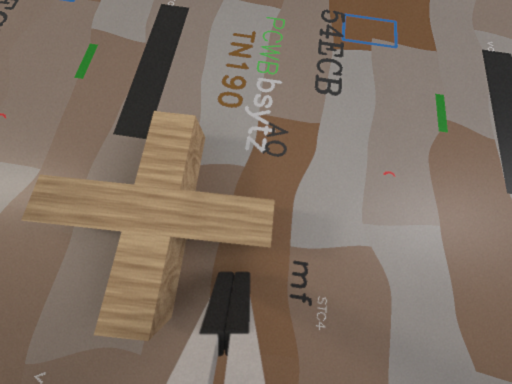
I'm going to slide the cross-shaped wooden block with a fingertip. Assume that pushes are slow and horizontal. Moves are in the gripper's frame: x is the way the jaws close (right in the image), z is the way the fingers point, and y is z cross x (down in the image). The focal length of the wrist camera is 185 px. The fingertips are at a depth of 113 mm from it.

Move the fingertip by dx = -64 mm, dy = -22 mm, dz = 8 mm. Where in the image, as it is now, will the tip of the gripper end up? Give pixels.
(134, 240)

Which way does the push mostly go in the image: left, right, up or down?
left

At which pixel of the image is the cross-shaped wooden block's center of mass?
(162, 212)

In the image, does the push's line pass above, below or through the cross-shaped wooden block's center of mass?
Below it

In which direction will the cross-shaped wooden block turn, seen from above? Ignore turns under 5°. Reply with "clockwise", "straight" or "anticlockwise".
clockwise
